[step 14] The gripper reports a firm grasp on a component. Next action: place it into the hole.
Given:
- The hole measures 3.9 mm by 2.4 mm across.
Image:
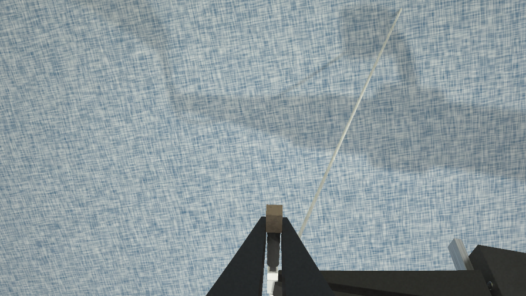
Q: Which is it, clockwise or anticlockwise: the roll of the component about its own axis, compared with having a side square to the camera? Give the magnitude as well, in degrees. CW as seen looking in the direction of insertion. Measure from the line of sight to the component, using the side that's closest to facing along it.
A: Hard to tell from this view: somewhere between 5° clockwise and 38° anticlockwise. A closer look or another angle would help.

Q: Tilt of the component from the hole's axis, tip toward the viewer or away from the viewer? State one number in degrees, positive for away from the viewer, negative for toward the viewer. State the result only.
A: 0

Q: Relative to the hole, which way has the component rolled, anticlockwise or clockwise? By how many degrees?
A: Can't tell exactly from this view: probably between 29° clockwise and 14° anticlockwise. A closer look or another angle would help.
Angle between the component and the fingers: 62°
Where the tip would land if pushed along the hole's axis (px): (272, 269)
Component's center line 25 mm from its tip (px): (273, 242)
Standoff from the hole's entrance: 1.1 mm

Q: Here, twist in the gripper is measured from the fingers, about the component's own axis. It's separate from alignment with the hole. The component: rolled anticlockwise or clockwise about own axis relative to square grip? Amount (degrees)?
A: Unclear from this view: probably between 35° clockwise and 8° anticlockwise. A closer look or another angle would help.

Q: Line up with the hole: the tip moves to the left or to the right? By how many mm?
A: 0.0 mm
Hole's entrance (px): (272, 269)
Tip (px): (272, 268)
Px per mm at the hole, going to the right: 1.7
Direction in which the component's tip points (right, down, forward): [0.00, 0.80, 0.60]
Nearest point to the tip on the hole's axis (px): (272, 268)
